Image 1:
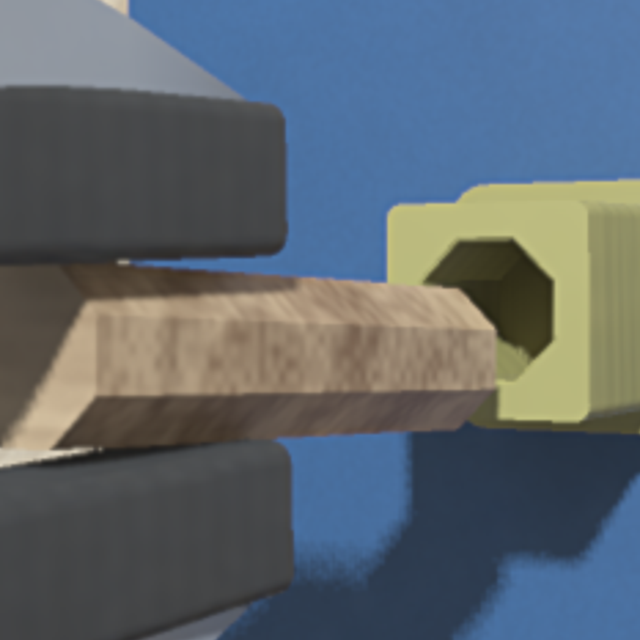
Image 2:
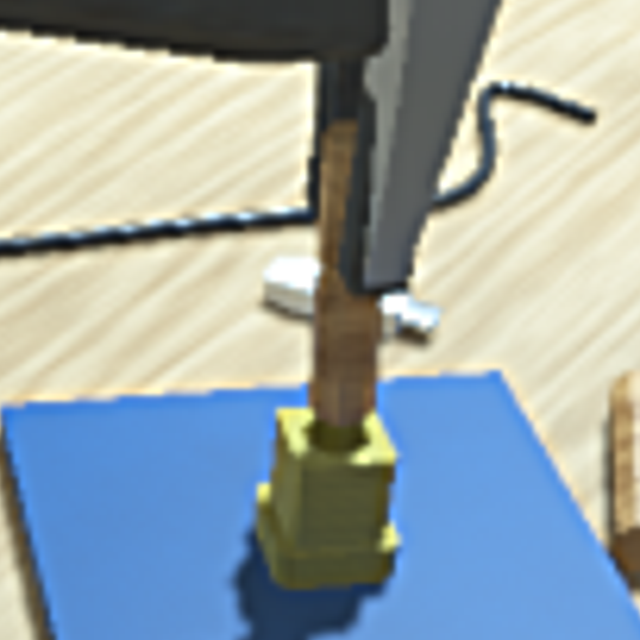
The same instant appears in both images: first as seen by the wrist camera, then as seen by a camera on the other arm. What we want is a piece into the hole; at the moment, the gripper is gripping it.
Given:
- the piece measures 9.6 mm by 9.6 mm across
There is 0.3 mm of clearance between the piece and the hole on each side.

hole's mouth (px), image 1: (485, 310)
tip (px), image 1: (432, 358)
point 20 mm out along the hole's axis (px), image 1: (358, 316)
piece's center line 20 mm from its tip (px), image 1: (282, 356)
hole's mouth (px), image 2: (336, 434)
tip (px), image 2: (341, 407)
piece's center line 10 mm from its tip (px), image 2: (345, 351)
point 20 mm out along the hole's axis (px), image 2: (349, 325)
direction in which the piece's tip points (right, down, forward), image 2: [-0.03, 0.87, 0.50]
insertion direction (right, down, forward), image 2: [-0.08, 0.85, 0.52]
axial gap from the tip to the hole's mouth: 7.3 mm
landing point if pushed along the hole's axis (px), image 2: (336, 446)
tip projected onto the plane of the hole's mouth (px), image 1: (475, 354)

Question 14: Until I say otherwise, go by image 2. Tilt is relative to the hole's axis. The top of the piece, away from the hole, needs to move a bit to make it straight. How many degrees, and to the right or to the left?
3° to the right

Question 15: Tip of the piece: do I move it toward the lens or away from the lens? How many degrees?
Away from the lens, 2°

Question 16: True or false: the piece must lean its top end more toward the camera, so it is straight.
True

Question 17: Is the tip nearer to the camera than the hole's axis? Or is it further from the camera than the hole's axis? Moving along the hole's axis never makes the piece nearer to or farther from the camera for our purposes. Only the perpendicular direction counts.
nearer

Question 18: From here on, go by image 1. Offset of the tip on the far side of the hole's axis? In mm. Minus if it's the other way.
1.0
